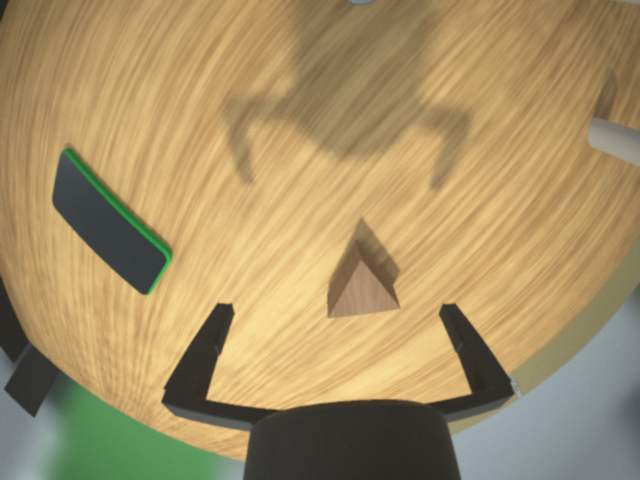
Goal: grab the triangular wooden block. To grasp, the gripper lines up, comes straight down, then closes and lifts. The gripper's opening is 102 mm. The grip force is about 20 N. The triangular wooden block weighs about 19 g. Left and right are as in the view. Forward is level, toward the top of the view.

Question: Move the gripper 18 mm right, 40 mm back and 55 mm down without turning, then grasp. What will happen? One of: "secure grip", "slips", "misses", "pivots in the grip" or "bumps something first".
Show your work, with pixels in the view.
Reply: Open fingertips: (287, 295) and (421, 294)
Their height above the table: 11 mm
Way in: clear.
The fingers overlap it by 15 mm from their tips.
Width at the pads: 50 mm
Once gripped, the pads press on it about 10° from head-on.
Weight: about 19 g
Center of mass: (361, 285), 14 mm horizontally from the middle of where it's gripped
The pads can hold that.
Answer: secure grip

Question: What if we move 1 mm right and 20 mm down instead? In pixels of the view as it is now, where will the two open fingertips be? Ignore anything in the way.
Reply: (245, 282) and (429, 283)

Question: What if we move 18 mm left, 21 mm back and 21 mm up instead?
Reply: (201, 363) and (407, 370)

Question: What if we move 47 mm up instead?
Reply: (204, 393) and (474, 387)

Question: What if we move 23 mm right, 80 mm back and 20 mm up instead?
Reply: (291, 413) and (439, 403)
